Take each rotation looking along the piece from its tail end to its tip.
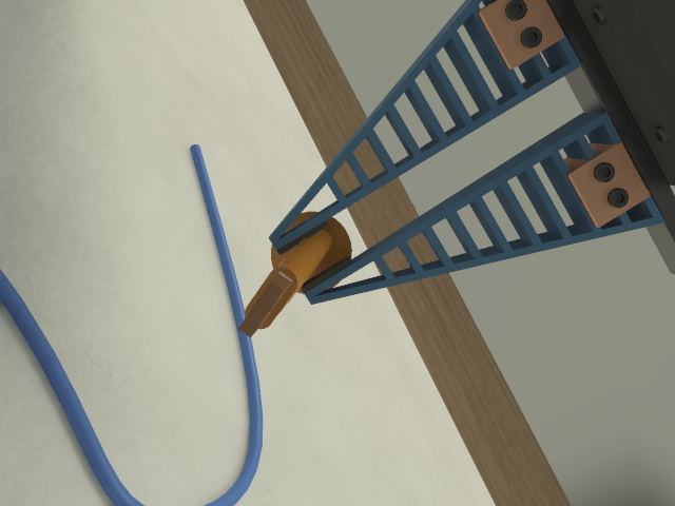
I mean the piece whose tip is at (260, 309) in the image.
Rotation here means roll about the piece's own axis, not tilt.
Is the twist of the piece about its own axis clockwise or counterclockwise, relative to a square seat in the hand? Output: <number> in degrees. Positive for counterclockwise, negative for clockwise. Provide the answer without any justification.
-24
